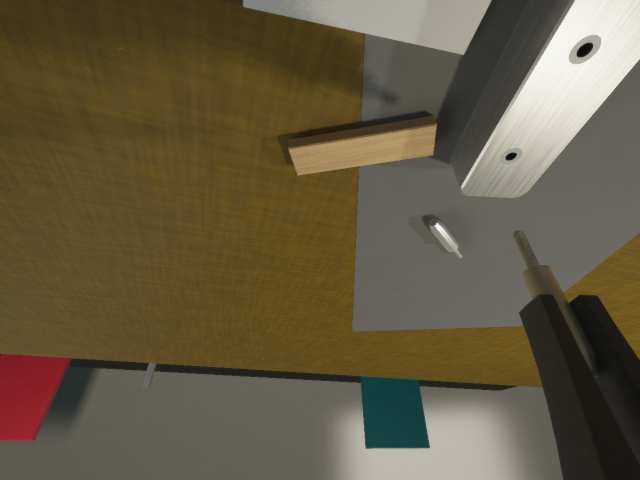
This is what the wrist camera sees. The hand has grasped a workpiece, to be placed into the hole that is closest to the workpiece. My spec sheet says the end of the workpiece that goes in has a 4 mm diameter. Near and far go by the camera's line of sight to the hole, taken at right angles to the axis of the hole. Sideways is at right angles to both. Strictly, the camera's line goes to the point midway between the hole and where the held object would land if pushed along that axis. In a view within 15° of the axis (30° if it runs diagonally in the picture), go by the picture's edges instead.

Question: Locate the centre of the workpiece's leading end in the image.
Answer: (517, 232)

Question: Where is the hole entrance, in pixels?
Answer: (510, 156)

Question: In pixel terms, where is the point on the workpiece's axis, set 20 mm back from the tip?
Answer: (538, 276)

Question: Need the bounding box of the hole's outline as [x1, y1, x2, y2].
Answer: [505, 152, 516, 160]

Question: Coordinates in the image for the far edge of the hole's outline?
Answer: (512, 159)

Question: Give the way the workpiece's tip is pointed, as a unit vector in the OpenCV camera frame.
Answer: [-0.02, -0.81, 0.58]

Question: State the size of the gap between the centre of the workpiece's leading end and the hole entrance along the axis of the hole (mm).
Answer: 37.3 mm

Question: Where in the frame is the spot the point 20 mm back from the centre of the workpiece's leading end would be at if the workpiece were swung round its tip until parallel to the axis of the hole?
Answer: (538, 276)

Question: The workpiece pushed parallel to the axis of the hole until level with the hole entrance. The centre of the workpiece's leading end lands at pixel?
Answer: (487, 168)
